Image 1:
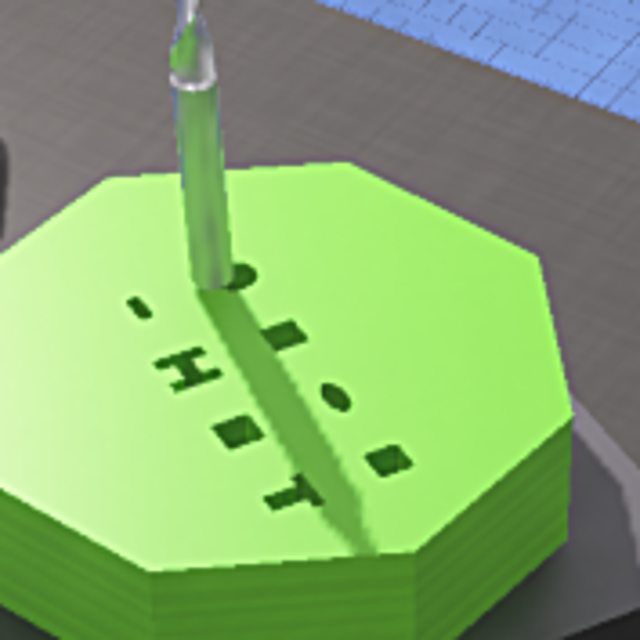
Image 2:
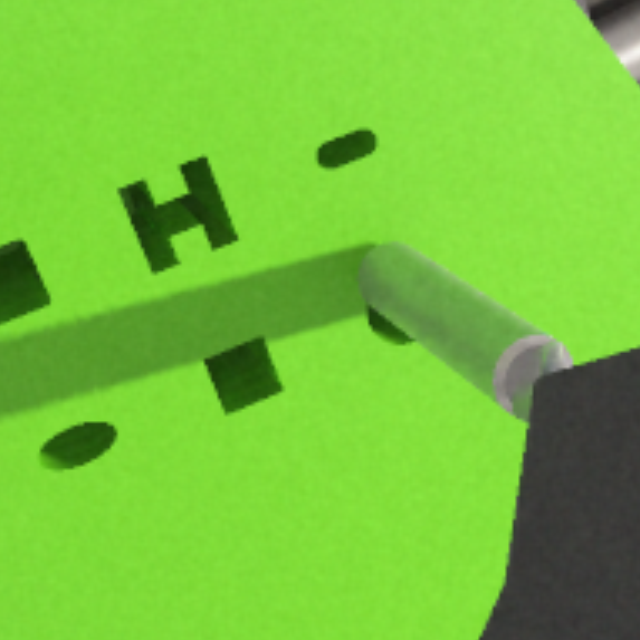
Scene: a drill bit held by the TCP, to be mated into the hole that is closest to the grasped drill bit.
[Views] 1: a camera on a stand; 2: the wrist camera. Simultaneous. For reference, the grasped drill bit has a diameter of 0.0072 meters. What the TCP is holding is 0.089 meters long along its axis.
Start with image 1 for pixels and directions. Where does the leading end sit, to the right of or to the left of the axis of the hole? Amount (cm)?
left, 0.36 cm

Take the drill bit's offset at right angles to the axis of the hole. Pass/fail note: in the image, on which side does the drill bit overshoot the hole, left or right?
Left

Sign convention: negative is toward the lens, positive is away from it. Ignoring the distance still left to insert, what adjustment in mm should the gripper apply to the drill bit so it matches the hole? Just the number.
2.1

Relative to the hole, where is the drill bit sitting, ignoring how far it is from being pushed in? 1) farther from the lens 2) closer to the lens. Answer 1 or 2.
2

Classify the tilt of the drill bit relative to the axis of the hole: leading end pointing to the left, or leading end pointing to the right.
right

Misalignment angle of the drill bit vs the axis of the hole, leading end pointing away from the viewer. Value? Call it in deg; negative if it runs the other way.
+0.3

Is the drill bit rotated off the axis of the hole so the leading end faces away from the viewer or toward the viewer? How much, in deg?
away, 0.3 degrees
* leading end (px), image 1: (212, 279)
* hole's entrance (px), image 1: (234, 276)
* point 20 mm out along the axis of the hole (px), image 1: (230, 175)
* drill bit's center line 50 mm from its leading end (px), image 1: (188, 18)
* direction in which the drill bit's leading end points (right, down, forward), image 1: [0.03, 0.64, 0.77]
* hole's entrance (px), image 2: (402, 308)
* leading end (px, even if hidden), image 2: (390, 275)
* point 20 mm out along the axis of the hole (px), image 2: (469, 366)
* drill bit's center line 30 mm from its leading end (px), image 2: (494, 349)
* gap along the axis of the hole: 0.11 cm
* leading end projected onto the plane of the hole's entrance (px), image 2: (386, 273)
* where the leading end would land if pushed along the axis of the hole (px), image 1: (212, 284)

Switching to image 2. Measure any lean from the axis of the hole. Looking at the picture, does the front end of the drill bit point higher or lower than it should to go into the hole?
lower
